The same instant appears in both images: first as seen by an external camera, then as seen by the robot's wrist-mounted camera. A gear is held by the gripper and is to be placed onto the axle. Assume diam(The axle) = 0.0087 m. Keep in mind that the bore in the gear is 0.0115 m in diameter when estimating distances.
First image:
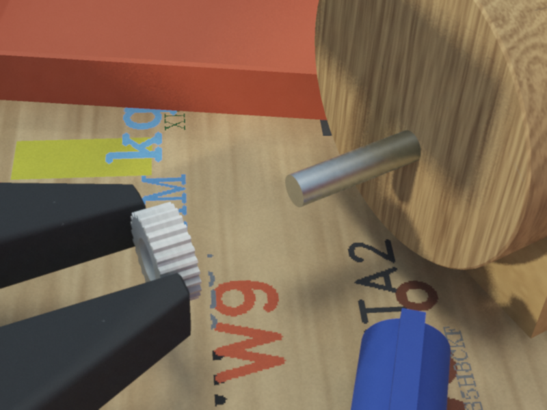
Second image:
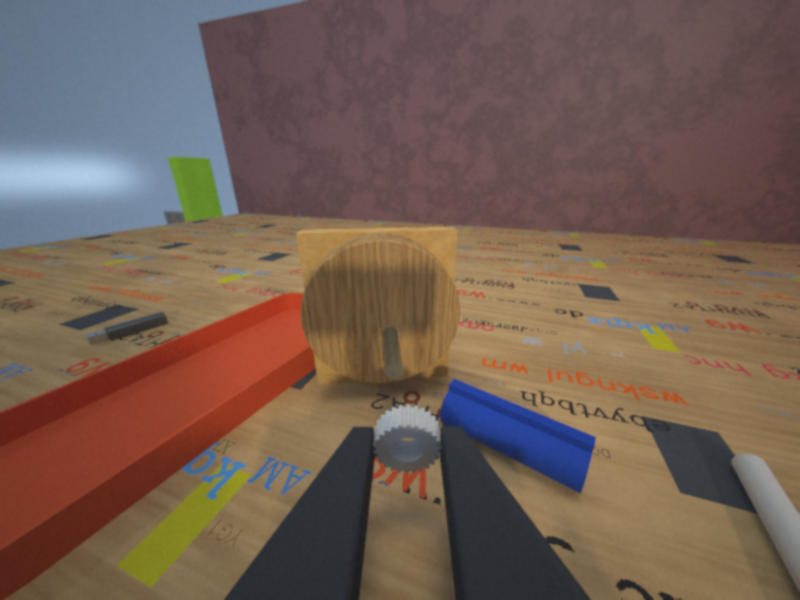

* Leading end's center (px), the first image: (183, 250)
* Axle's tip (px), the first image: (294, 191)
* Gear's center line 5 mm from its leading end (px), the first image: (163, 256)
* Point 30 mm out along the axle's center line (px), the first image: (187, 232)
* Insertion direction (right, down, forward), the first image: [0.86, -0.34, 0.39]
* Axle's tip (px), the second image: (394, 371)
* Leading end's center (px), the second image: (407, 429)
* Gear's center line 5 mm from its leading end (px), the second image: (407, 440)
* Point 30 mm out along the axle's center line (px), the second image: (399, 420)
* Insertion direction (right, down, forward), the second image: [-0.11, -0.39, 0.91]
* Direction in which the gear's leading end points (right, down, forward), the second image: [0.00, -0.40, 0.92]
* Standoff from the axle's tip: 32.5 mm
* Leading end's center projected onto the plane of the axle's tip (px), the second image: (400, 375)
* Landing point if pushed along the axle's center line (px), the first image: (299, 204)
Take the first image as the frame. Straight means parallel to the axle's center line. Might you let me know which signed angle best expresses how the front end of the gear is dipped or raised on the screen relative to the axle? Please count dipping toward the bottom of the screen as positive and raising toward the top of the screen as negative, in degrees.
+4°
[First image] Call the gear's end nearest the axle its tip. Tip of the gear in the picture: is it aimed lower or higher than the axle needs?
lower
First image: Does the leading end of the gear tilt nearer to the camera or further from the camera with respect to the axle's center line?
Nearer
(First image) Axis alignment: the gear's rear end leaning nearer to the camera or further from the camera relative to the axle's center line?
Further
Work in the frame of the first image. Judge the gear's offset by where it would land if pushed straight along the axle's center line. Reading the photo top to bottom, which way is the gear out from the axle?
Toward the bottom
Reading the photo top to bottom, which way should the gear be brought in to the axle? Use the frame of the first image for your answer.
Toward the top
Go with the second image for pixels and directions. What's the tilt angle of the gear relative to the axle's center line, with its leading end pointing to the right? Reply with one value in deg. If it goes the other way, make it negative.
+6
